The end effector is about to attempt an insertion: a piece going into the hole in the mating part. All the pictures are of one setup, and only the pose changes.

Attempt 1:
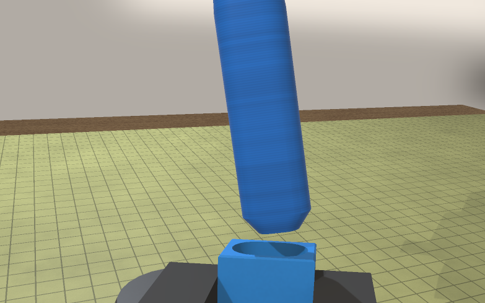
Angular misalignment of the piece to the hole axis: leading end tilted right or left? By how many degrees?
9° right
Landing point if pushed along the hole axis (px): (278, 248)

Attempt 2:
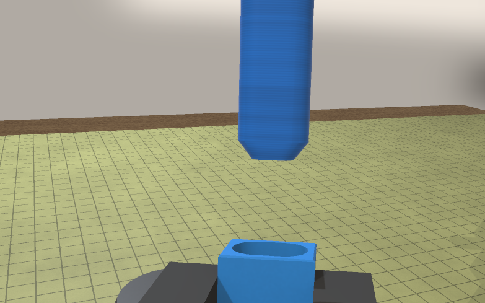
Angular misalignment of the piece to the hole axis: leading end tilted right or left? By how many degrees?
0°
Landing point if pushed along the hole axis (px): (270, 248)

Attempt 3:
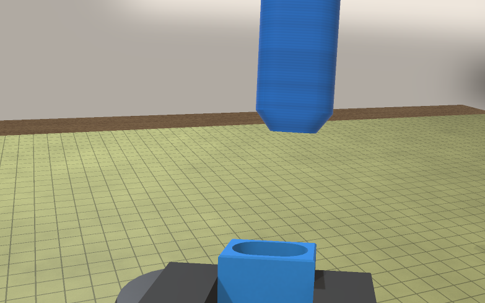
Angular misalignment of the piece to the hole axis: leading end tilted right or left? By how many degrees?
1° left
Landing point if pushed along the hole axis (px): (288, 260)

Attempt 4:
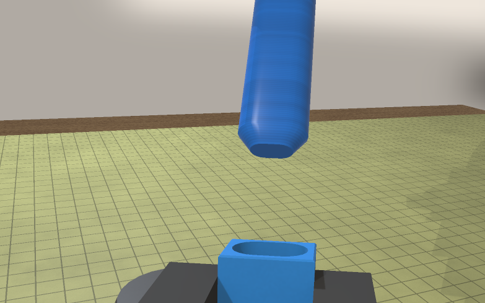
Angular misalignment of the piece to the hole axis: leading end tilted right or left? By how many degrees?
3° left
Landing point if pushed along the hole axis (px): (268, 251)

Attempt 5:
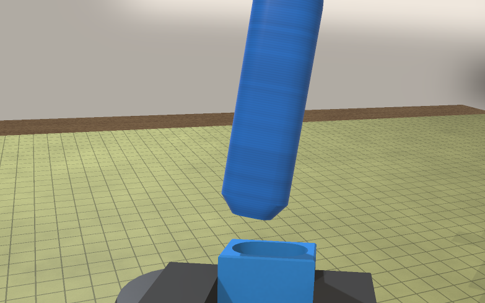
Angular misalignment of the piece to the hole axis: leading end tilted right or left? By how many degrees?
8° left
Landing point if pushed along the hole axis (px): (251, 244)

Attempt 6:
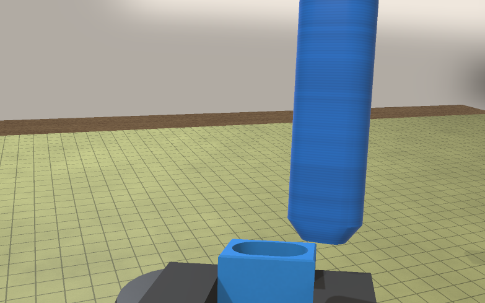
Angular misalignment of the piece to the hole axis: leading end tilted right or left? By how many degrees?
1° left
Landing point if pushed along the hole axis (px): (322, 263)

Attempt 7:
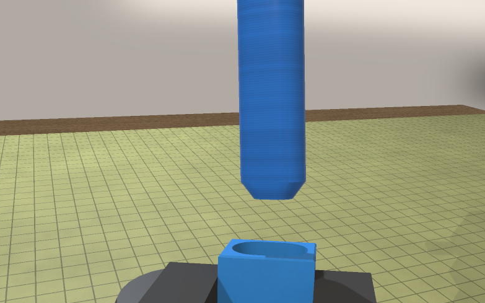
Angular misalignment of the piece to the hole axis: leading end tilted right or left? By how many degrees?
3° right
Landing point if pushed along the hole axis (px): (271, 244)

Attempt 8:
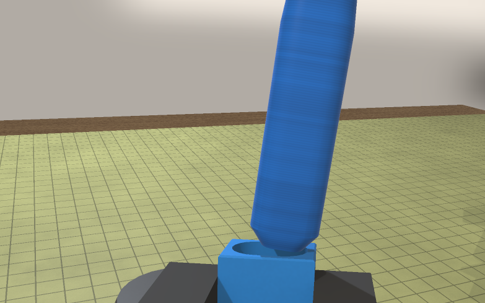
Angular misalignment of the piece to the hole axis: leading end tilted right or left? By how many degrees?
7° left
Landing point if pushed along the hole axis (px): (281, 249)
